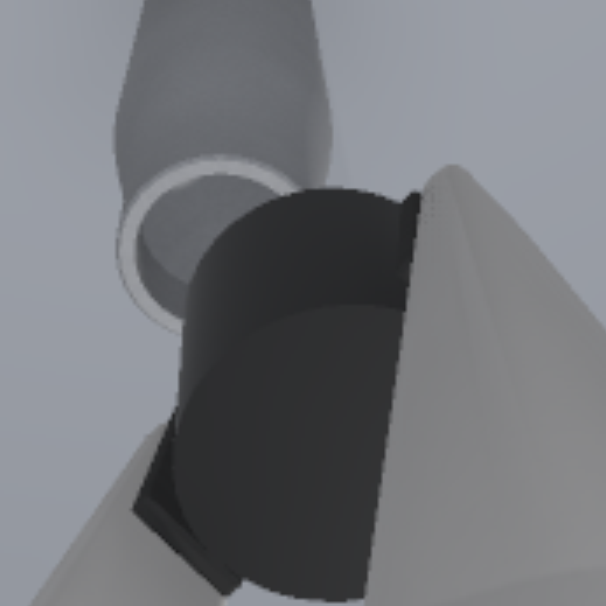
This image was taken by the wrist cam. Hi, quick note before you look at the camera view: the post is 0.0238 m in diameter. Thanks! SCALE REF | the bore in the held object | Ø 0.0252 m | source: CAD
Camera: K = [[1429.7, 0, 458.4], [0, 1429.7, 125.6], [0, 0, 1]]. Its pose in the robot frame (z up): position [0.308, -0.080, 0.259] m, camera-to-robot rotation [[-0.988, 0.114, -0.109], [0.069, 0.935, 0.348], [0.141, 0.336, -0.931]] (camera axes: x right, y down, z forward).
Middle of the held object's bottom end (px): x=328, y=319
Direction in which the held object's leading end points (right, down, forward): [-0.14, -0.33, 0.93]
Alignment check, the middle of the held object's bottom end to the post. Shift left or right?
Left
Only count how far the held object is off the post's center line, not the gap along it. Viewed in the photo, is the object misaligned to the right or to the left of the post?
Right
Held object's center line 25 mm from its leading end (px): x=346, y=454
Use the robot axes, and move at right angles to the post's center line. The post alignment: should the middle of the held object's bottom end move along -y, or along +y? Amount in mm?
+y, 1.8 mm
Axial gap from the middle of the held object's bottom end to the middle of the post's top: 23.2 mm
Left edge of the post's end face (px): x=120, y=257
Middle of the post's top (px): x=220, y=252
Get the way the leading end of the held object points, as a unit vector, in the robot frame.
[0.00, 0.00, -1.00]
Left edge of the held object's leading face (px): x=183, y=328
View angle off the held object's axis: 27°
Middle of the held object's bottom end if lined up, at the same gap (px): x=217, y=349
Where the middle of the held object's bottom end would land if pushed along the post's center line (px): x=317, y=226
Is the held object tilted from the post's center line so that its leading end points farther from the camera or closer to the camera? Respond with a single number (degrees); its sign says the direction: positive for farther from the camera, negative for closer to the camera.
0
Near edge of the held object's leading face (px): x=324, y=186
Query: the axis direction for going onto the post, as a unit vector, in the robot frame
[0.00, 0.00, -1.00]
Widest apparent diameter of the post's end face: 200 px
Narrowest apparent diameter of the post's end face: 179 px
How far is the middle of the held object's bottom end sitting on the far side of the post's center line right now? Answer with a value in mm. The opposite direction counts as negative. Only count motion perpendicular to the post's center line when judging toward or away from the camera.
-2.6
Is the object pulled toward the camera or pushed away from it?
pulled
